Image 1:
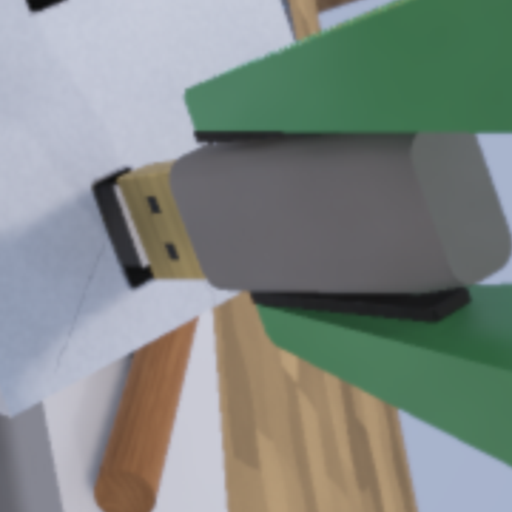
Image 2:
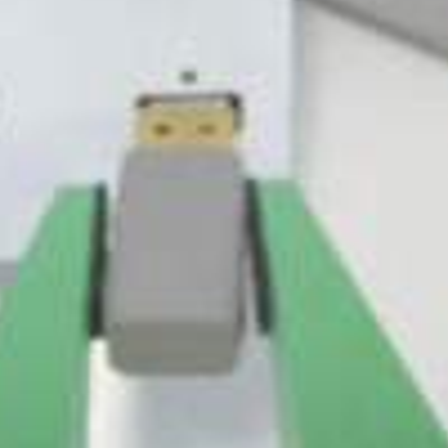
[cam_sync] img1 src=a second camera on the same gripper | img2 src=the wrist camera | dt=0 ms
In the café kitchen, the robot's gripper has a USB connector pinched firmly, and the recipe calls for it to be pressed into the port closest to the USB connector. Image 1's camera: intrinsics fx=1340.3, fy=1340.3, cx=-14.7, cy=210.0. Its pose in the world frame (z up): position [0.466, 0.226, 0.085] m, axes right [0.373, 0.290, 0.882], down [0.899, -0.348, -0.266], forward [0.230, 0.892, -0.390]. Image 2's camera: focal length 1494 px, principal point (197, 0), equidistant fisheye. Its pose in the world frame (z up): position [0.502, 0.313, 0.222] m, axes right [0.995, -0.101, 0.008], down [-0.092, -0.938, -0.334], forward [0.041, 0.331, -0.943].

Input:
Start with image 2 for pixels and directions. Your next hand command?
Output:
Swing the USB connector's rear end 2.9° right, pivoting on its tip. Shift the USB connector 0.7 mm to the far side. Then guide it straight in.
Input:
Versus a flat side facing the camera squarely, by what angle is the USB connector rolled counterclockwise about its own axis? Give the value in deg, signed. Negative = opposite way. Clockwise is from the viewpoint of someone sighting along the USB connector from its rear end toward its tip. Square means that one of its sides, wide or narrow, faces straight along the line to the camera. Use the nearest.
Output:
+4.4
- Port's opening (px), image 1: (130, 228)
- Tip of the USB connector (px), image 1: (151, 222)
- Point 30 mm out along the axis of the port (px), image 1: (305, 232)
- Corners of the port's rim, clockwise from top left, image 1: (92, 183), (130, 165), (168, 271), (131, 290)
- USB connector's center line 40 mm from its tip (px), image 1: (409, 203)
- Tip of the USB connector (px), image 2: (186, 123)
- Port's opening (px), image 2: (189, 114)
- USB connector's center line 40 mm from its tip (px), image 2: (173, 314)
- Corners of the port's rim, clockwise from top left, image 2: (137, 97), (240, 94), (240, 131), (139, 134)
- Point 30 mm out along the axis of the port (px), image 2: (195, 245)
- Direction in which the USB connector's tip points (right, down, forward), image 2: [0.02, -0.40, 0.92]
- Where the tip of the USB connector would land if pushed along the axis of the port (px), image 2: (185, 109)
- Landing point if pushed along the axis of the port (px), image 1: (134, 221)
